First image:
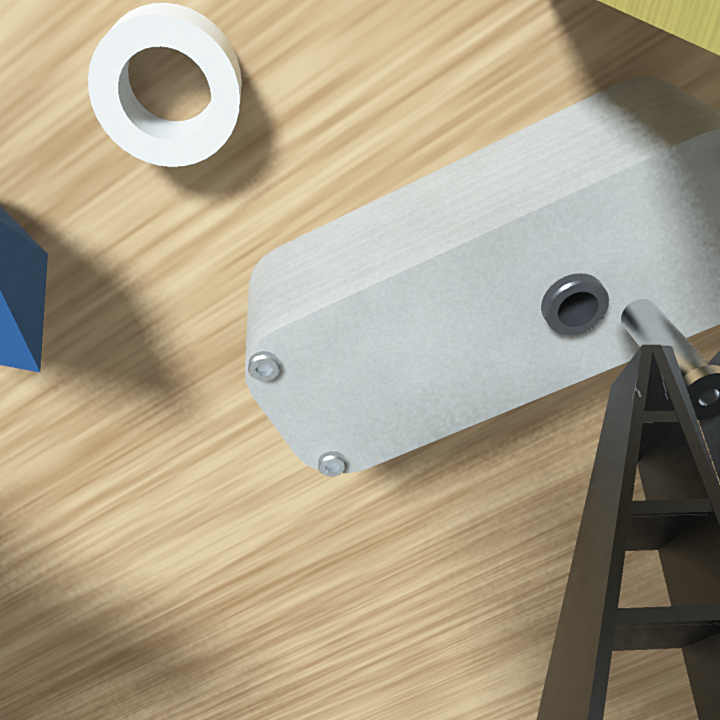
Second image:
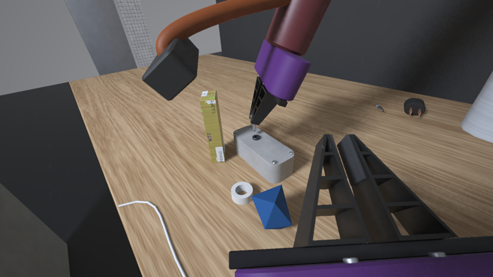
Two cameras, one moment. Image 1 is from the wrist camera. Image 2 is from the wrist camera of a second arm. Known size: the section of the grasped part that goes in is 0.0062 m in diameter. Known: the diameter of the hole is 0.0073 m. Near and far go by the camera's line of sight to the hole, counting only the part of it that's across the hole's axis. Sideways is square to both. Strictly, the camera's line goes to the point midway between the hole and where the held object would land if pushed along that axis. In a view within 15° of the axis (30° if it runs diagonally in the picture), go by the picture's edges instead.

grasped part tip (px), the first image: x=638, y=314
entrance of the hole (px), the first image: x=578, y=309
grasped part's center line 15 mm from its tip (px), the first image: x=679, y=362
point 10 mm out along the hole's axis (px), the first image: x=599, y=340
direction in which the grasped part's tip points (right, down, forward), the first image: [-0.08, -0.54, 0.84]
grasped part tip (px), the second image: x=254, y=130
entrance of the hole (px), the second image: x=256, y=136
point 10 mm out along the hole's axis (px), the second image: x=256, y=130
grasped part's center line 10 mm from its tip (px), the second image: x=253, y=124
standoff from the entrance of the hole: 4.6 mm
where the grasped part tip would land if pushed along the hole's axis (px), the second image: x=254, y=133
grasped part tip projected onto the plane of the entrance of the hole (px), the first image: x=627, y=301

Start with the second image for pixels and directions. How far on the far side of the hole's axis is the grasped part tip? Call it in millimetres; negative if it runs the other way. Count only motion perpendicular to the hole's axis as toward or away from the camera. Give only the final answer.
8.5

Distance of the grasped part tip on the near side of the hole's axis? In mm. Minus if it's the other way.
-8.5

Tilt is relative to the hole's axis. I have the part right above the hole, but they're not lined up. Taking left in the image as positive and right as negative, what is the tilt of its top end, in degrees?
2°

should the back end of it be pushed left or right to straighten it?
right

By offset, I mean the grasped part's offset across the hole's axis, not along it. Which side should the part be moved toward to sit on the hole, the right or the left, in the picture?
right

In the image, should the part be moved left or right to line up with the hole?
Right

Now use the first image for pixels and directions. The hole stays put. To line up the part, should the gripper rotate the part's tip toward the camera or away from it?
Rotate the tip 2° toward the camera.

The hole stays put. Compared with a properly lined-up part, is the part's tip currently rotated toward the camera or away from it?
The tip is rotated 2° away from the camera.
